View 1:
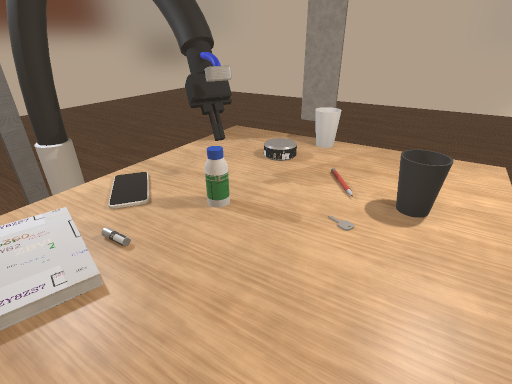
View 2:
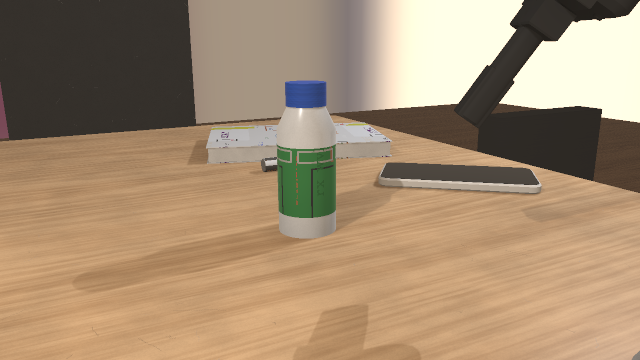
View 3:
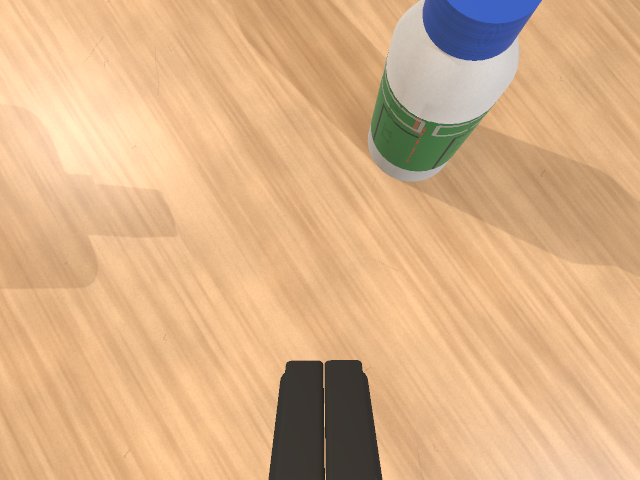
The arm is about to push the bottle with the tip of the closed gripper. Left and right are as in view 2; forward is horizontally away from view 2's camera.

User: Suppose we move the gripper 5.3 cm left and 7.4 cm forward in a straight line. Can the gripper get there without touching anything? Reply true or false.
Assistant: true
